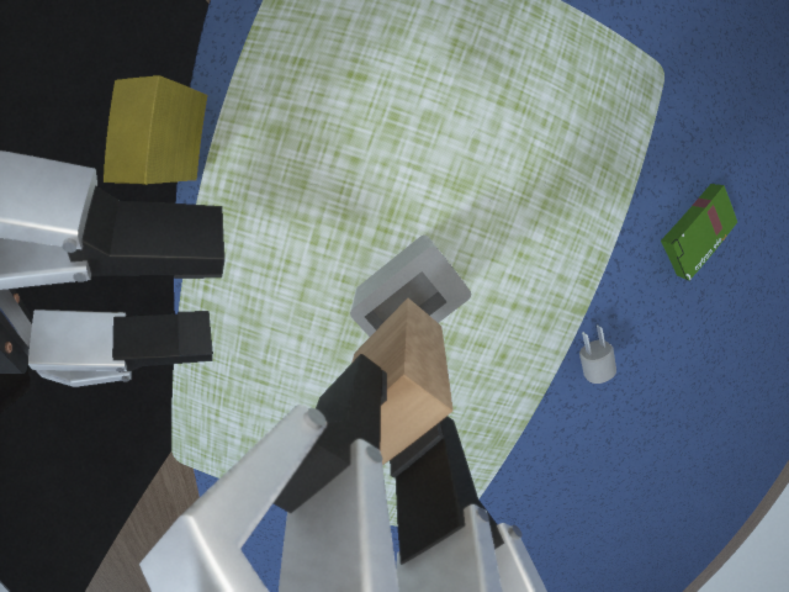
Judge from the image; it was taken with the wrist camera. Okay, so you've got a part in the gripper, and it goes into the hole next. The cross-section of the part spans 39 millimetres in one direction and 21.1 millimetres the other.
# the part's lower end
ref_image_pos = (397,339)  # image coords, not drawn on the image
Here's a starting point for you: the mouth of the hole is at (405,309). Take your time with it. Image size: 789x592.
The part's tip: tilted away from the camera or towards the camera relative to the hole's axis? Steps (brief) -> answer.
If it were straight, the part would be seen about 25° from end-on
It's seen about 28° from end-on
Its rear end leans 28 - 25 = 3° away from the camera, so its tip points towards the camera
Answer: towards

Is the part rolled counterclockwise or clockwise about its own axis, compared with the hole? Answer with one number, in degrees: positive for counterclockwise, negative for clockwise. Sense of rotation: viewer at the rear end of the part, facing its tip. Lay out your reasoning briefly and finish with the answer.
Across its tip, its midline runs from (380,326) to (412,351)
Matched to the hole, that would run from (383,324) to (410,353)
So it's rolled about 10° counterclockwise
Answer: 10

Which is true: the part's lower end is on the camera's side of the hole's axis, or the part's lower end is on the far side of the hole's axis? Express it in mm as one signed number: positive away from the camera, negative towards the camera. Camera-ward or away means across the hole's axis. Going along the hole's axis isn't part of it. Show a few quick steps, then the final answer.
Tip at (397,339), hole at (405,309)
Gap along the axis ≈ 30.3 mm
Pushed straight in, it lands at (395,316)
Its miss has a component of 5.7 px away from the camera
Scale that way ≈ 1.7 px/mm
Offset = 5.7 / 1.7 = 3.4 mm
Answer: 3.4

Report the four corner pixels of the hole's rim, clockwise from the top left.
(363,316), (422,271), (447,302), (390,345)

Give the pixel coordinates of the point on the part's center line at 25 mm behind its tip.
(394,367)

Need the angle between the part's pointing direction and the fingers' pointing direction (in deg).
5

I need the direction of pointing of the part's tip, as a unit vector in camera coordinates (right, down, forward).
[0.06, -0.35, 0.93]

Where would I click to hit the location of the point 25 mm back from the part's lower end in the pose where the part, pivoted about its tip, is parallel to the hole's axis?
(399,364)
